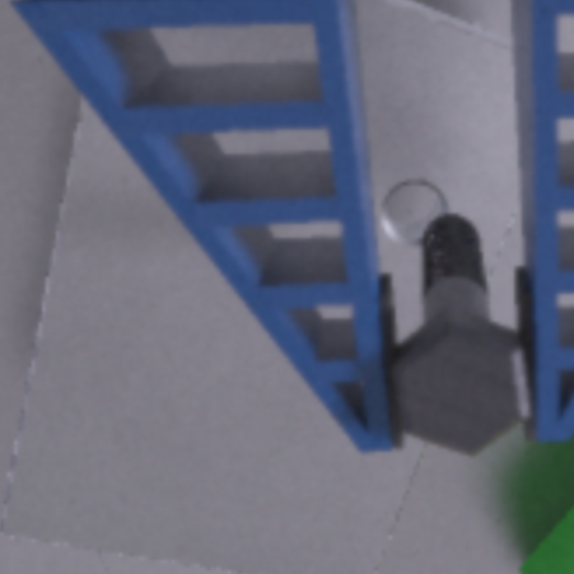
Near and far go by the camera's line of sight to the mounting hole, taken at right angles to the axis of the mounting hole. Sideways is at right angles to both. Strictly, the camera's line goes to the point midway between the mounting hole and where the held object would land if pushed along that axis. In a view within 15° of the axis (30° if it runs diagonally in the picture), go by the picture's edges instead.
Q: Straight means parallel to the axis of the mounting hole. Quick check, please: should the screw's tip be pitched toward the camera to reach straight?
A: Yes
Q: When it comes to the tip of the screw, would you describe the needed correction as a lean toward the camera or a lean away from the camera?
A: Toward
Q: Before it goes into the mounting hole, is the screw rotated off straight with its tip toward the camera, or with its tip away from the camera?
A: It's rotated with its tip away from the camera.
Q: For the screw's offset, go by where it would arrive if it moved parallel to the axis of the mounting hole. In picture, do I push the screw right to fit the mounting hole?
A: No
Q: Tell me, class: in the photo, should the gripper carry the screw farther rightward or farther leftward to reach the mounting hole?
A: It should carry it farther leftward.
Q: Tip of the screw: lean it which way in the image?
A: Left
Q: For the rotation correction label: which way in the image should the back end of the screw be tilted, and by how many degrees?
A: Right, 7°
